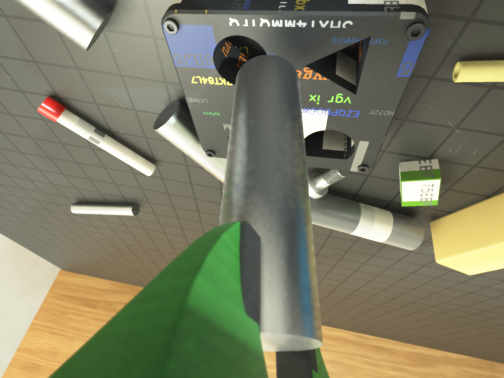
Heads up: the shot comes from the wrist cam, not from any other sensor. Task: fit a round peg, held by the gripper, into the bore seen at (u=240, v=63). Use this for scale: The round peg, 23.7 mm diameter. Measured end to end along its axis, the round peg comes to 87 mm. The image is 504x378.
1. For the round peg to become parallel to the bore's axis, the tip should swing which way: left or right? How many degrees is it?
7.5° right
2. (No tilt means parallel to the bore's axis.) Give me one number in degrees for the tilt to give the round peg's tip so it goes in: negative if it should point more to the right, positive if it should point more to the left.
-7.5°
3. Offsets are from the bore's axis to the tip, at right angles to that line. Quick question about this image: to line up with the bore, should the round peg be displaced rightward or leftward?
It should be displaced leftward.
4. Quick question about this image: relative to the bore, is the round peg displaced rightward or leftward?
It's displaced rightward.
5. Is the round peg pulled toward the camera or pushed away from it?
pulled
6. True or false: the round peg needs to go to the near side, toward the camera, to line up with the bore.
False
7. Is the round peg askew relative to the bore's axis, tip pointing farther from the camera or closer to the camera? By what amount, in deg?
5.2° farther
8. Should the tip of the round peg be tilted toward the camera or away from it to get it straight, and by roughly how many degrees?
Toward the camera, 5.2°
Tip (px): (267, 84)
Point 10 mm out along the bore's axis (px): (235, 77)
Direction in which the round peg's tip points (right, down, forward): [0.04, -0.81, 0.59]
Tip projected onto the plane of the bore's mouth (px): (274, 55)
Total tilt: 9.1°
